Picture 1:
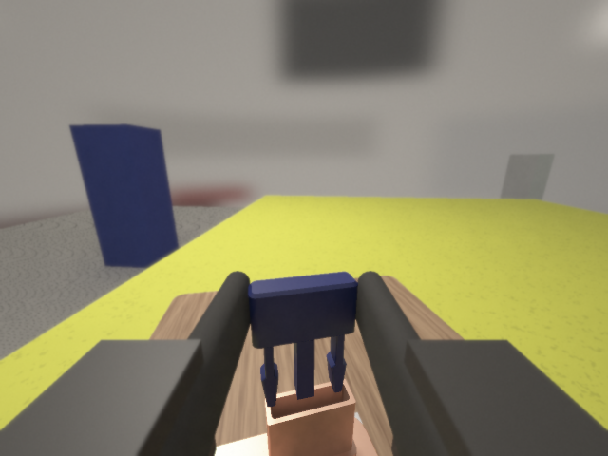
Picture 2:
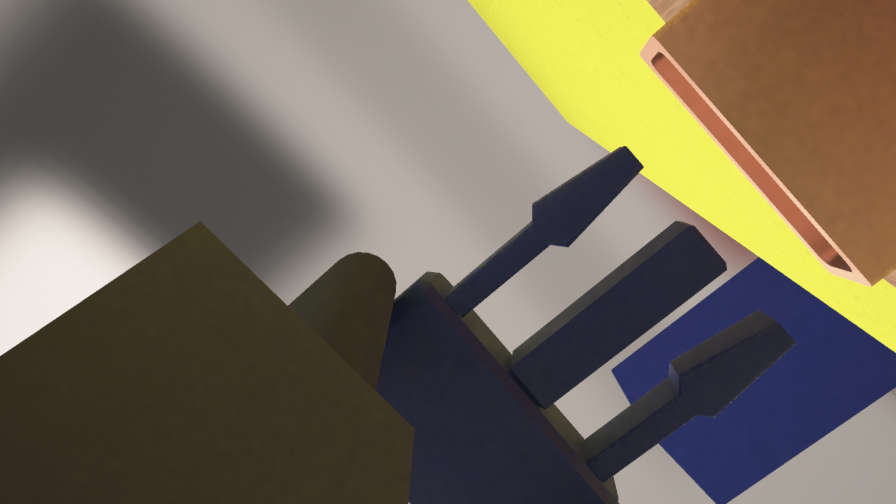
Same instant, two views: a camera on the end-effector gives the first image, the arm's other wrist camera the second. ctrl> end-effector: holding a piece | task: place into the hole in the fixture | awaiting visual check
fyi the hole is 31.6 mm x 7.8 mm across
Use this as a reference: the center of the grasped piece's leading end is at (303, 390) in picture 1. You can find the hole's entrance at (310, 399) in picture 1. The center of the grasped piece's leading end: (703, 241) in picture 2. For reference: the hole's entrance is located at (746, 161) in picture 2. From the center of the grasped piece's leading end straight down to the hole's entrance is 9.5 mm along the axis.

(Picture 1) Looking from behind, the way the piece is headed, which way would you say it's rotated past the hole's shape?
Clockwise.
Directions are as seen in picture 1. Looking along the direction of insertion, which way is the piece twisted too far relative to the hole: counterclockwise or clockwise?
clockwise
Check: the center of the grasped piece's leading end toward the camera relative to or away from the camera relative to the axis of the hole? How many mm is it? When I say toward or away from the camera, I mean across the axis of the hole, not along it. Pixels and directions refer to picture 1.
3.9 mm toward
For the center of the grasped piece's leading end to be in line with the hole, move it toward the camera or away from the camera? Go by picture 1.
away
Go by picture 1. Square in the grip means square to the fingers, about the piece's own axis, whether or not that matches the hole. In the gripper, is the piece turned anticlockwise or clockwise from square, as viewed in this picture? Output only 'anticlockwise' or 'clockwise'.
anticlockwise
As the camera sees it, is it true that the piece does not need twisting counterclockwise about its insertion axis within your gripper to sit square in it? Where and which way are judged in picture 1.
Yes
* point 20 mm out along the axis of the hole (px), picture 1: (310, 359)
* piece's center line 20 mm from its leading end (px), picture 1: (303, 346)
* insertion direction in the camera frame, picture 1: [0.00, 0.96, 0.28]
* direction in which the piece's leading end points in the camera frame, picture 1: [0.00, 0.96, 0.28]
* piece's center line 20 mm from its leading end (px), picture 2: (562, 352)
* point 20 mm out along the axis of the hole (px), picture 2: (605, 274)
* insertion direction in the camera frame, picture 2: [0.74, -0.64, -0.19]
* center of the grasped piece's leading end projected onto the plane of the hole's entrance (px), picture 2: (775, 184)
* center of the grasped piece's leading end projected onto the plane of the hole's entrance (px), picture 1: (303, 409)
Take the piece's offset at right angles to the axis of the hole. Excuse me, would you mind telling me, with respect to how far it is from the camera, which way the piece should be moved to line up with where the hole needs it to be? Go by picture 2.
Farther from the camera
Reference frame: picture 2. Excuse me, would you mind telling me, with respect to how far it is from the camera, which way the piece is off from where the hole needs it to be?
Too near the camera
